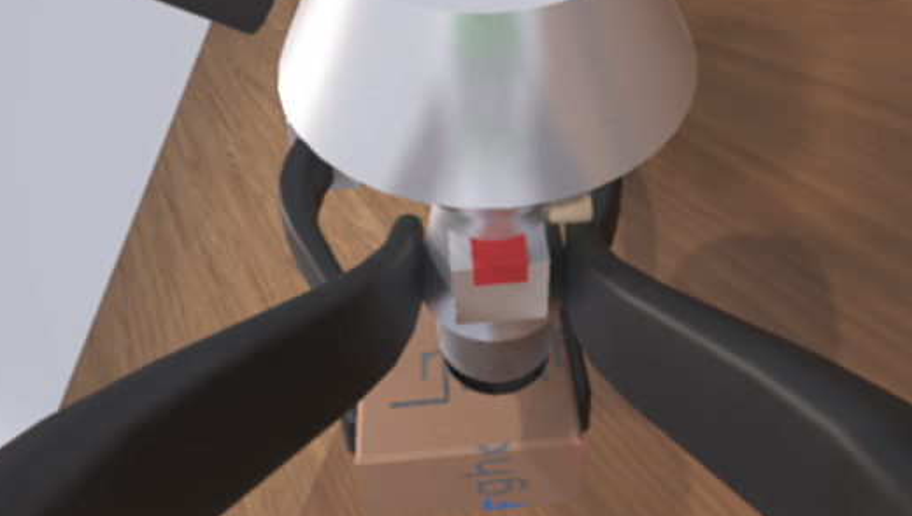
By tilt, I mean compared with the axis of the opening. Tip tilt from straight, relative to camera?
5° away from the camera.
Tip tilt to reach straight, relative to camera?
5° toward the camera.
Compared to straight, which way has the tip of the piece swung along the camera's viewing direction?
Away from the camera
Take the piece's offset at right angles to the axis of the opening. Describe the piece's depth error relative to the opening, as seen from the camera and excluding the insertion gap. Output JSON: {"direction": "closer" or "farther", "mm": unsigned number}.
{"direction": "closer", "mm": 9.3}
